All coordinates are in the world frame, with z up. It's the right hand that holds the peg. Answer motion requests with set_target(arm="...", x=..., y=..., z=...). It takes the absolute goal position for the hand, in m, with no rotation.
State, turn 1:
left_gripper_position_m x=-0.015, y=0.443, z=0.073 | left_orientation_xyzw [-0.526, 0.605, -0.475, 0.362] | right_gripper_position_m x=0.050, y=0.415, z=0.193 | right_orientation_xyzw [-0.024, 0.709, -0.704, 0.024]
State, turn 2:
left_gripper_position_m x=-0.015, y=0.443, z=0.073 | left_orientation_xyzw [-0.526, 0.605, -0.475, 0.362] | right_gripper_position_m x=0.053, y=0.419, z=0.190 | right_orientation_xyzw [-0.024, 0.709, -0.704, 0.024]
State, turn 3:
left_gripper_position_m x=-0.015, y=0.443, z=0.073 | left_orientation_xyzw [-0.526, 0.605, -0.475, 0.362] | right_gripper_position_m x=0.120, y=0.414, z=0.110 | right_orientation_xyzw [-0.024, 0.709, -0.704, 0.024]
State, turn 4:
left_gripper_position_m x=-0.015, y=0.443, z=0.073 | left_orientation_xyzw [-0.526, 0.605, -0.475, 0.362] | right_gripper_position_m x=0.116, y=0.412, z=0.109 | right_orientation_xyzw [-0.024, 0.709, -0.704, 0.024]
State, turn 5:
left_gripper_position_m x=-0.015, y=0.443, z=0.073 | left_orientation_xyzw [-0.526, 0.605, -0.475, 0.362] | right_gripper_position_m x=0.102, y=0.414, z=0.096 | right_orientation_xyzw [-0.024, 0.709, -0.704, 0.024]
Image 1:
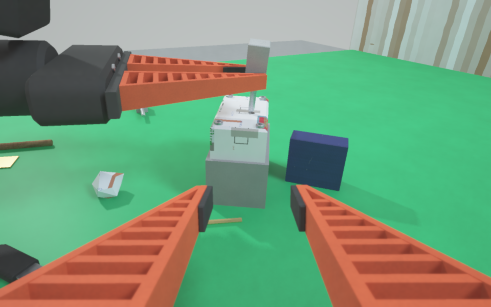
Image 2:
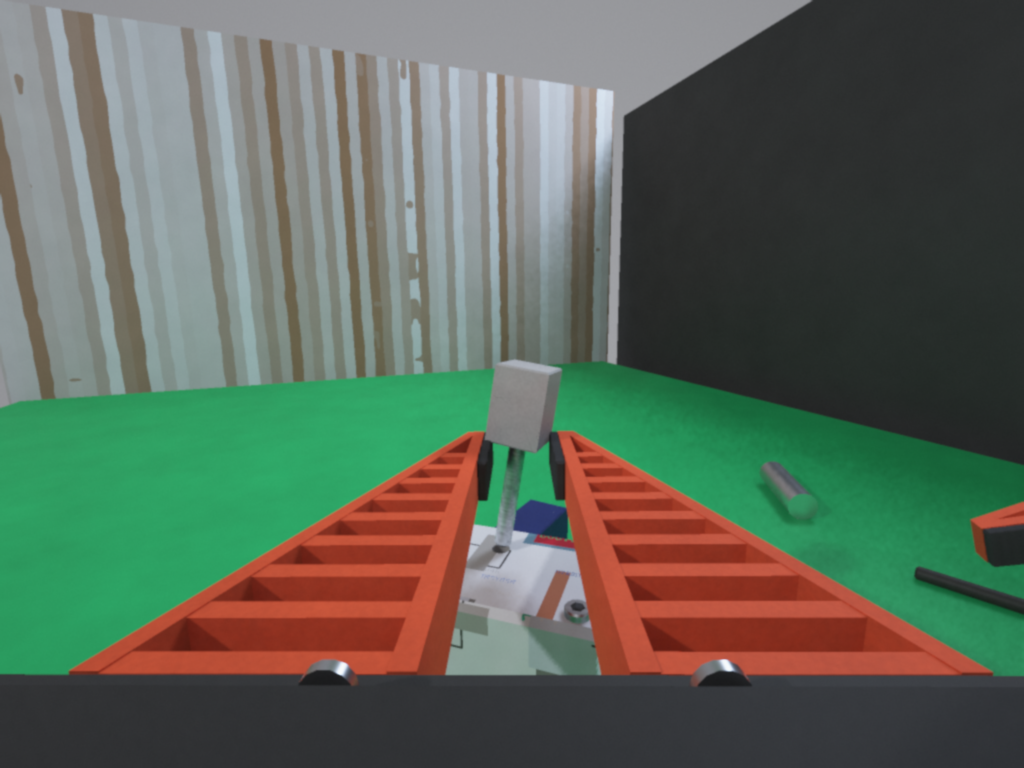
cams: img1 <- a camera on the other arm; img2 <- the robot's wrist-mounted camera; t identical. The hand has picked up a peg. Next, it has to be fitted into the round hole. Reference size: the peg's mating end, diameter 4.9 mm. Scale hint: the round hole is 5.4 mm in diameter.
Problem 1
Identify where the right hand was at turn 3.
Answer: x=0.120, y=0.414, z=0.110
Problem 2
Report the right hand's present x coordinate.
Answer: 0.102 m
